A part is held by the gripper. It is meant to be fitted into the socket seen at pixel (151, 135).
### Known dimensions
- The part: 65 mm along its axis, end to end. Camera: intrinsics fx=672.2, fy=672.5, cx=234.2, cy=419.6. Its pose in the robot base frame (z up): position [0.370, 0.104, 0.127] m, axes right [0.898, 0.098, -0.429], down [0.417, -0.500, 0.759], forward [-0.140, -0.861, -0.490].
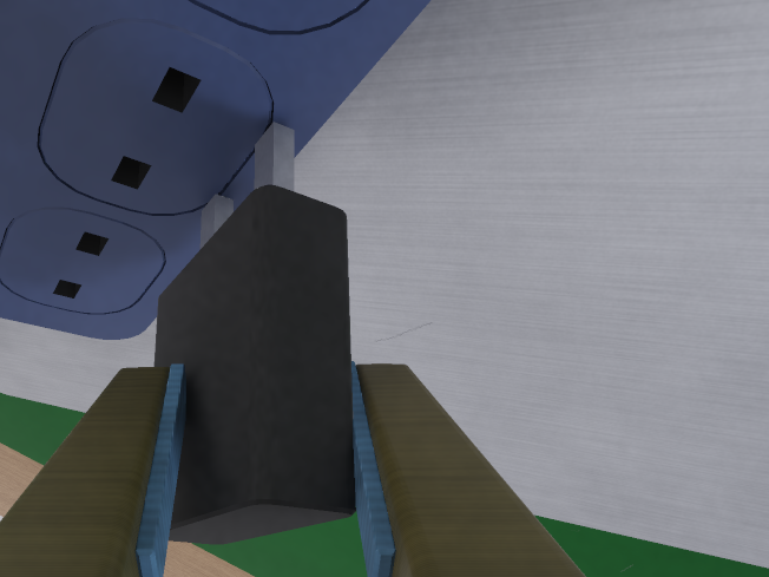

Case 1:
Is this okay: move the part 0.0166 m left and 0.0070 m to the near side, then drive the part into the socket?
Yes. It's already straight, so go ahead.

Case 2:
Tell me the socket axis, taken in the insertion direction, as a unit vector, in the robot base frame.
[-0.43, 0.19, -0.88]

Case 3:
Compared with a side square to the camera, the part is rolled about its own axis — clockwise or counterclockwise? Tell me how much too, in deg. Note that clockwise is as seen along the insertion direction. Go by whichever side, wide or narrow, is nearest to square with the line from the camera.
27.3° clockwise

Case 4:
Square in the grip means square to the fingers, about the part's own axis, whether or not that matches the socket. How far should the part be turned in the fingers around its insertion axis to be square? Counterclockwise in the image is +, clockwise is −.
29.9°

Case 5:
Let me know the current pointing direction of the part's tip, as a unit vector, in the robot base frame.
[-0.42, 0.22, -0.88]

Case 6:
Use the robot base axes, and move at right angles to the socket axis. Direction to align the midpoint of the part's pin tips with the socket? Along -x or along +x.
-x
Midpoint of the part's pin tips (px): (243, 171)
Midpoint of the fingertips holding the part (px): (262, 381)
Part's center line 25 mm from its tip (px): (241, 294)
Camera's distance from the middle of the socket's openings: 12.7 cm
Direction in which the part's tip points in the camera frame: [0.02, -0.95, 0.30]
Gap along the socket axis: 0.0006 m
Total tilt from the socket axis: 1.9°
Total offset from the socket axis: 0.0180 m
